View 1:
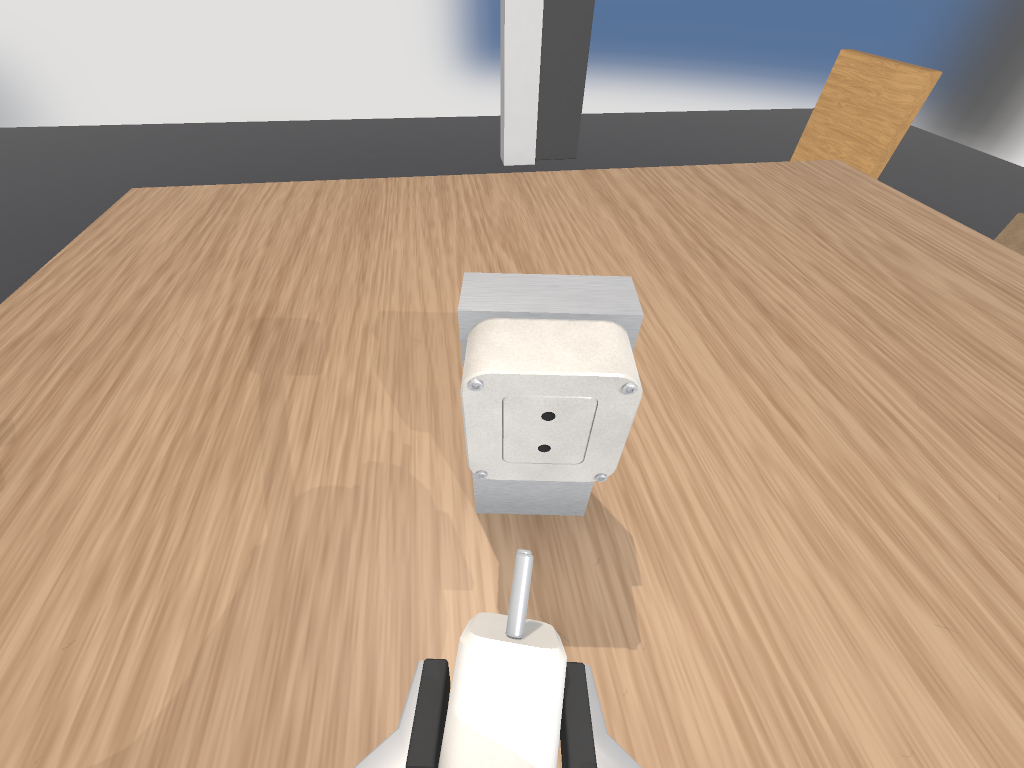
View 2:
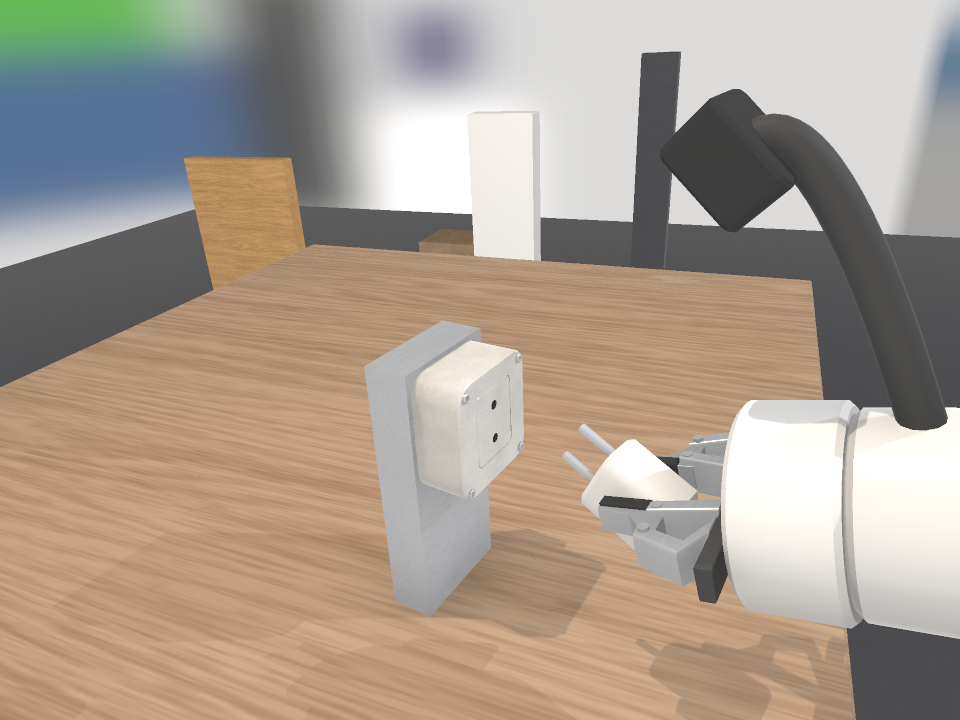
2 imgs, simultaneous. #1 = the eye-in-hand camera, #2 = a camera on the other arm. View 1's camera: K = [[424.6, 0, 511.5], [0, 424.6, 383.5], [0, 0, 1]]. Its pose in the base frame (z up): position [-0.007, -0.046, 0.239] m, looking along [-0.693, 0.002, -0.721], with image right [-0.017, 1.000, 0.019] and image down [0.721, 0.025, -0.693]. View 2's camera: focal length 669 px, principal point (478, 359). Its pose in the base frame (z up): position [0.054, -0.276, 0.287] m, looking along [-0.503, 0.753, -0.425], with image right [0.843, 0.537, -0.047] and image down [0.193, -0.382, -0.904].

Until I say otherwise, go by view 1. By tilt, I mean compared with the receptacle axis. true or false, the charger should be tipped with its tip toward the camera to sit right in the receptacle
false
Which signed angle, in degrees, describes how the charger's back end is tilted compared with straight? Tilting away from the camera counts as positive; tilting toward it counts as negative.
+25.1°
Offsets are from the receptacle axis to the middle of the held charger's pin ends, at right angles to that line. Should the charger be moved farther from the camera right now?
Yes
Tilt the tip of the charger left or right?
Left
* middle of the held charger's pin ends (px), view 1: (524, 551)
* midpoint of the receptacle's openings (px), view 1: (546, 433)
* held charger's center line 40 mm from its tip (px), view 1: (502, 725)
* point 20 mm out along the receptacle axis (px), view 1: (548, 481)
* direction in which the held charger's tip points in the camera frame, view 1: [0.15, -0.94, 0.31]
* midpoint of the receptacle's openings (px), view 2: (494, 421)
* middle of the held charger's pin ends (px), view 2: (572, 440)
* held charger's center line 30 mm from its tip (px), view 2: (624, 485)
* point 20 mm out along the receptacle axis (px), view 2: (529, 431)
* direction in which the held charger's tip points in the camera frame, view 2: [-0.71, -0.61, 0.36]
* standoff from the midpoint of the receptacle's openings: 46 mm
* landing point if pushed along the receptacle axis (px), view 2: (485, 416)
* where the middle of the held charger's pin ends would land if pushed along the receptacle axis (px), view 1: (524, 419)
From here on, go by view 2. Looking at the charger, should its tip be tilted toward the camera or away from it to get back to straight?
away
